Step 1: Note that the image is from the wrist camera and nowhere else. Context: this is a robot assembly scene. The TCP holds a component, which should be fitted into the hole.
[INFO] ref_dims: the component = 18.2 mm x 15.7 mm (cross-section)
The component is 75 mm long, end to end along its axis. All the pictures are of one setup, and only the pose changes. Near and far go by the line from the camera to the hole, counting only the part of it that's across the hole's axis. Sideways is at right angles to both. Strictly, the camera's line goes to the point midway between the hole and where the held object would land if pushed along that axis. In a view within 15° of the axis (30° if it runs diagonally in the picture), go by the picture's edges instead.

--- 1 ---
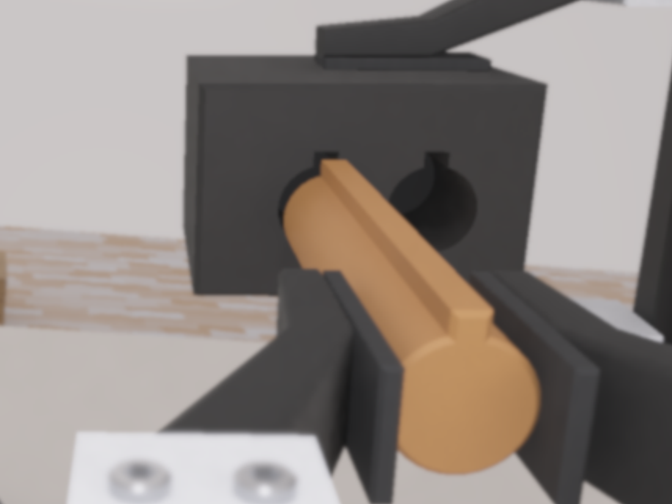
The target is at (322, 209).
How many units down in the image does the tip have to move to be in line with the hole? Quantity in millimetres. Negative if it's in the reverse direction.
0.1
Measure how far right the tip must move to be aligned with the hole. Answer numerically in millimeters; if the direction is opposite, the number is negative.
0.1
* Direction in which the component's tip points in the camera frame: [0.04, -0.29, 0.96]

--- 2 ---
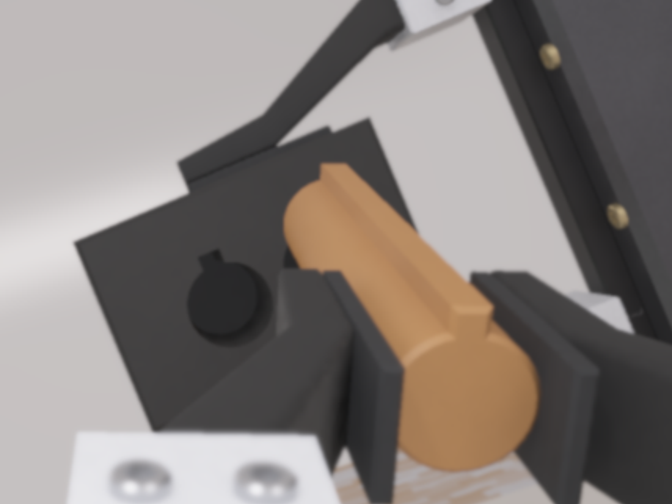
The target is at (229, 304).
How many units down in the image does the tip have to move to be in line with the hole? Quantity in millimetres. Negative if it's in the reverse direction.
15.0
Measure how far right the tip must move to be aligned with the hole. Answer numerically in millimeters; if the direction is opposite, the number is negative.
-16.0
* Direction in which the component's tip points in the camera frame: [0.04, -0.28, 0.96]

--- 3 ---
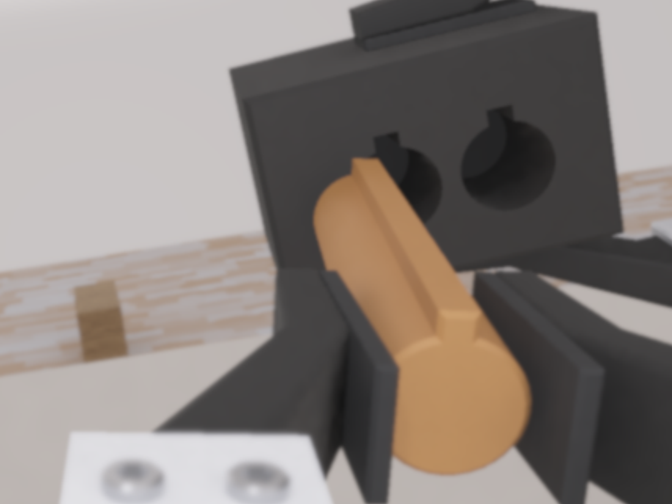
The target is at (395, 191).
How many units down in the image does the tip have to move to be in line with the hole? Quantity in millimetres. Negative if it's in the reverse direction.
-3.3
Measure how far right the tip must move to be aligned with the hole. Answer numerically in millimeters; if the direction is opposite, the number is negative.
6.9
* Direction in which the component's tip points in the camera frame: [0.12, -0.29, 0.95]

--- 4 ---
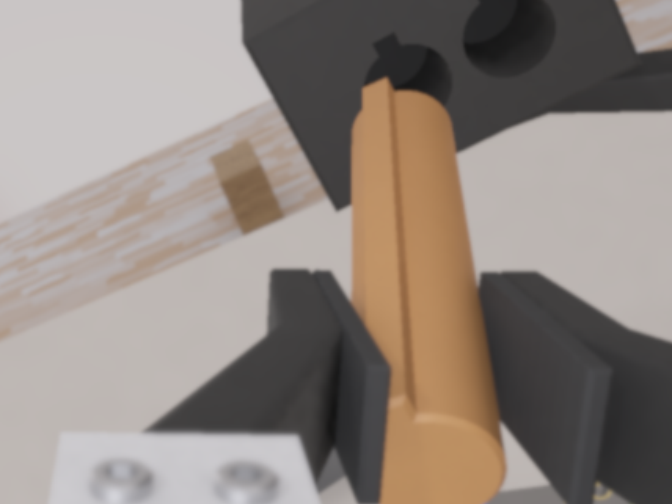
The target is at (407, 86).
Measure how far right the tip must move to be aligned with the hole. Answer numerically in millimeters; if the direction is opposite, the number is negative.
4.5
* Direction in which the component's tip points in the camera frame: [0.20, -0.57, 0.80]

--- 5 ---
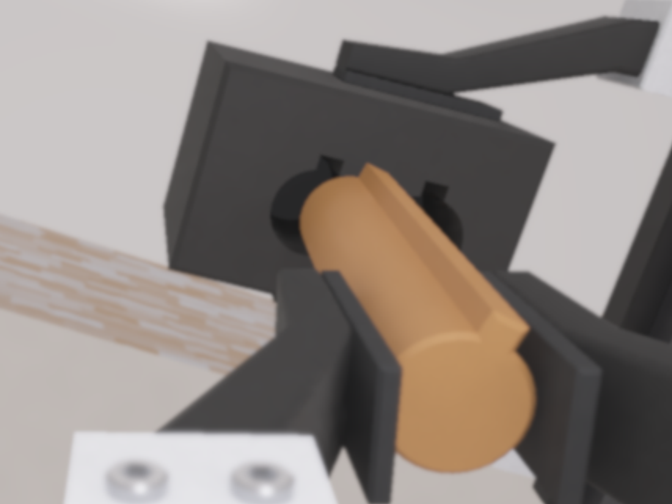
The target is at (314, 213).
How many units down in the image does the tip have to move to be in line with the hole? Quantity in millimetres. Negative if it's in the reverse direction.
0.5
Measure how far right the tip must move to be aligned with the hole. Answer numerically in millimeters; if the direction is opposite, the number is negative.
-4.2
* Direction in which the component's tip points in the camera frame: [0.09, -0.28, 0.96]

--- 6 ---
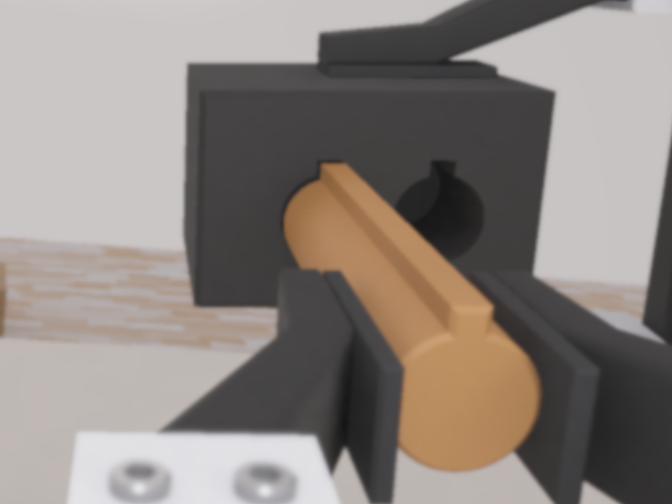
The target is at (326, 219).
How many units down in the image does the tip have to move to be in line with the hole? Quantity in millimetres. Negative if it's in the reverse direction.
0.0
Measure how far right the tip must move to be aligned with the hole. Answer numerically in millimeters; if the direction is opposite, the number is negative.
0.0
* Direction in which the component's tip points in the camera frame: [0.04, -0.28, 0.96]

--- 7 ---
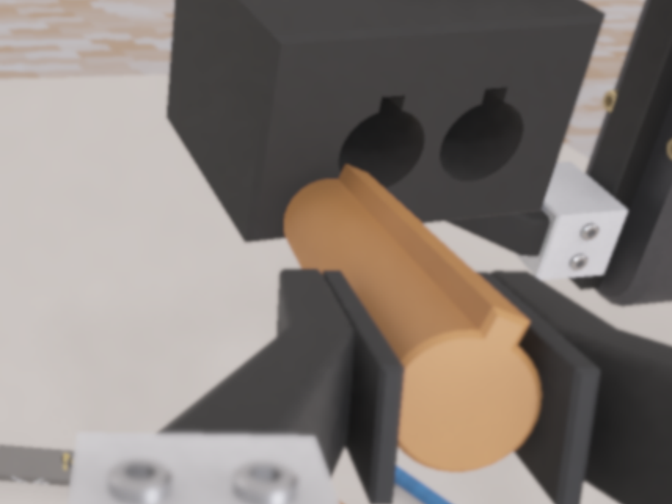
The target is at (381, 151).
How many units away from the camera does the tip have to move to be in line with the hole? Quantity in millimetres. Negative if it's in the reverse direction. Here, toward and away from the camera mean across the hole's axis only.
-0.6
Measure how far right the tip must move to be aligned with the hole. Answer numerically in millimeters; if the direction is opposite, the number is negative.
14.5
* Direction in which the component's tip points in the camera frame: [0.04, -0.28, 0.96]

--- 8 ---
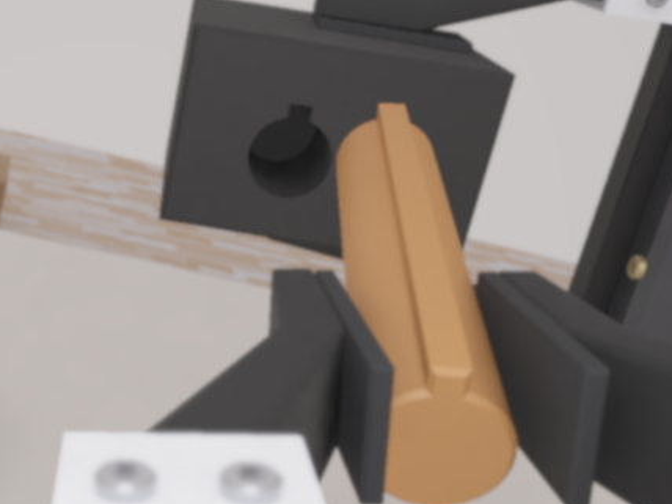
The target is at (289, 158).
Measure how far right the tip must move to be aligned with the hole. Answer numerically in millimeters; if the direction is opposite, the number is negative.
-14.5
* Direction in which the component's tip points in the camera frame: [0.17, -0.48, 0.86]
